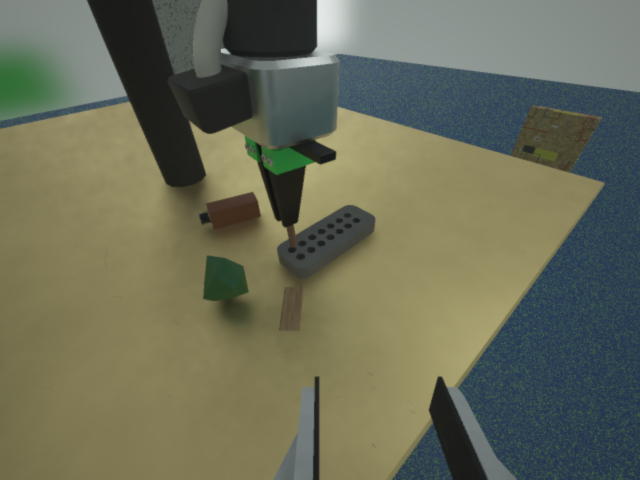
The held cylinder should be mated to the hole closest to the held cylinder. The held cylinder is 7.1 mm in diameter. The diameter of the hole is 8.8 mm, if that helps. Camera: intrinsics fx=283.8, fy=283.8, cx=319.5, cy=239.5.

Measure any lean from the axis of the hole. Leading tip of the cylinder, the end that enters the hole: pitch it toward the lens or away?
Away
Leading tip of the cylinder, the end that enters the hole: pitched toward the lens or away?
Toward the lens
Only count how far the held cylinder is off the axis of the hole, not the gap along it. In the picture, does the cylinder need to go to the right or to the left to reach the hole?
It needs to go to the left.
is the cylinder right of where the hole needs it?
yes
